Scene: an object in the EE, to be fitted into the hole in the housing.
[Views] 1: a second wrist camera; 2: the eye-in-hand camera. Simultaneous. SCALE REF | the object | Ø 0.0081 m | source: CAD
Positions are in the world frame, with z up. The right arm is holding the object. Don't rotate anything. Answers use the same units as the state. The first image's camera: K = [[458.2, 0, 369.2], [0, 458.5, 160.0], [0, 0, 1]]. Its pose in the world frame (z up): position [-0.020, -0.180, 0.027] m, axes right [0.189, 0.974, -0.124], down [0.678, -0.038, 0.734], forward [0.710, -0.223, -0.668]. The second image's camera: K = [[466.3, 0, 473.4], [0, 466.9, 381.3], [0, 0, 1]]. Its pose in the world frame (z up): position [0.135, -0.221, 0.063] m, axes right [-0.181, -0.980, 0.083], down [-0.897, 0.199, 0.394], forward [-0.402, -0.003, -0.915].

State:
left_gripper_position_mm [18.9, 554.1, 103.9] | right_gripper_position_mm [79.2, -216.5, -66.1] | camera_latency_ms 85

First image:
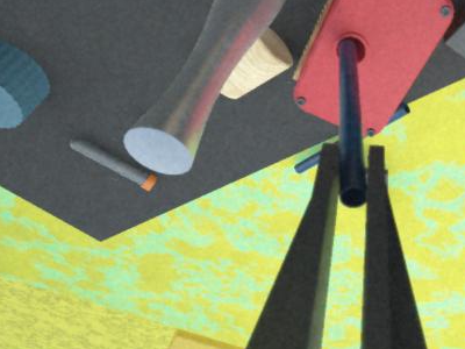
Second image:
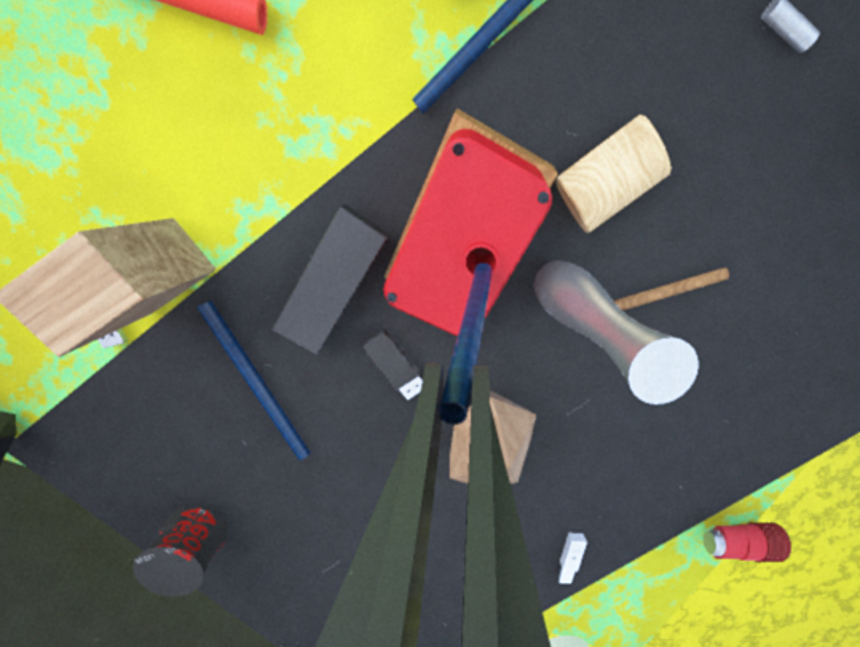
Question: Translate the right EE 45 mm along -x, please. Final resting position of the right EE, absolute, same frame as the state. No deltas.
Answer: [34.2, -216.5, -66.1]
